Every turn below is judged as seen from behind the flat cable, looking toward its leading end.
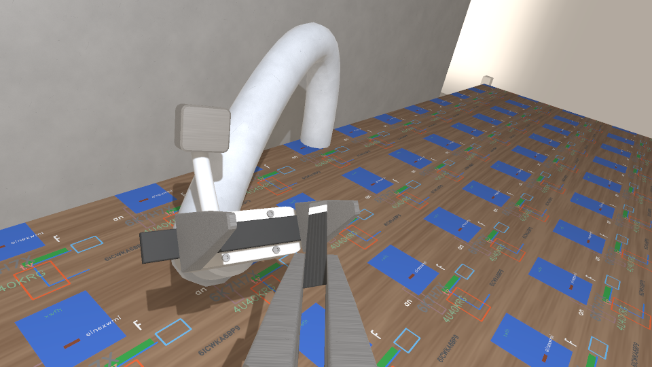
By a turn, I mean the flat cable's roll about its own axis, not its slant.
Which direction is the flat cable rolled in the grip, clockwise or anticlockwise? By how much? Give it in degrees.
15 deg anticlockwise
